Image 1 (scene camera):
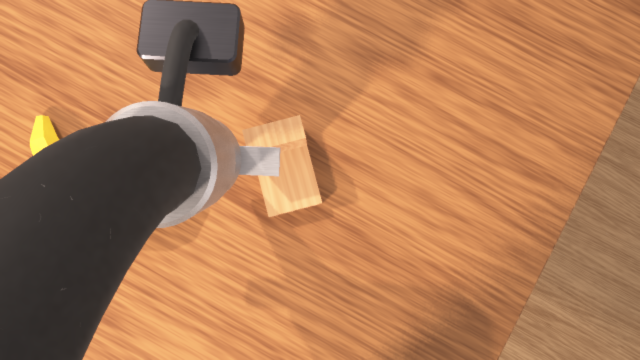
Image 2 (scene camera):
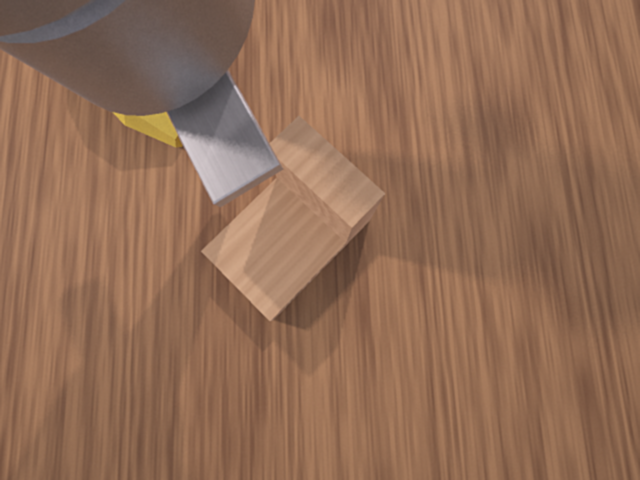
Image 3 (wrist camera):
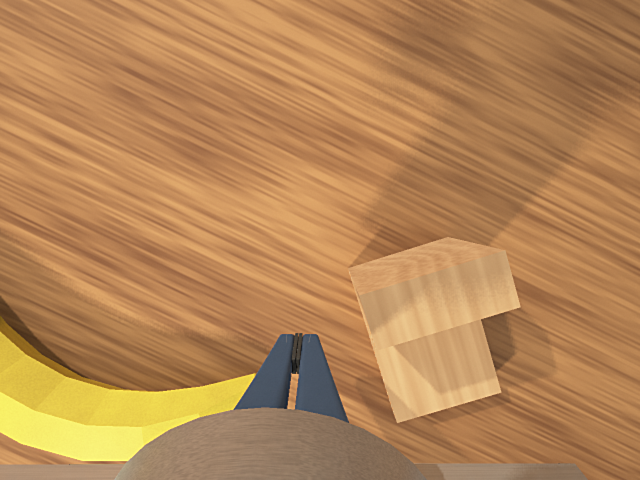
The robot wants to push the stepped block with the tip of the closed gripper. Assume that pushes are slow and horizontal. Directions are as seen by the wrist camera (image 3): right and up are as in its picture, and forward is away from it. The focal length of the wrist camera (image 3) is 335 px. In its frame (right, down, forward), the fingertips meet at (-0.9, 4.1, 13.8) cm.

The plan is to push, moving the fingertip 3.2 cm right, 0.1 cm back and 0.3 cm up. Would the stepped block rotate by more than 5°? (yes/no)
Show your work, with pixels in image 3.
The push goes from (299, 340) to (378, 333).
In image 3, it goes mostly right.
The center of mass is at (422, 312). Projected to the push's height, it's at (437, 327).
The push's line passes through the center of mass.
Pushing right, through the center of mass, slides it with almost no turn.
Answer: no
